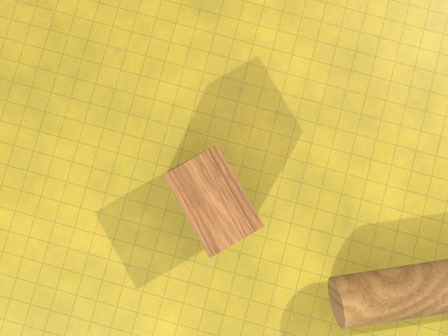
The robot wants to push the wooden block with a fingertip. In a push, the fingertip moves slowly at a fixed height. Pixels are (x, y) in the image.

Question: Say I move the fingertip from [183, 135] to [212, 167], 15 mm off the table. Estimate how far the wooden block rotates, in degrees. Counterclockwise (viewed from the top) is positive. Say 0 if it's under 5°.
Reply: -14
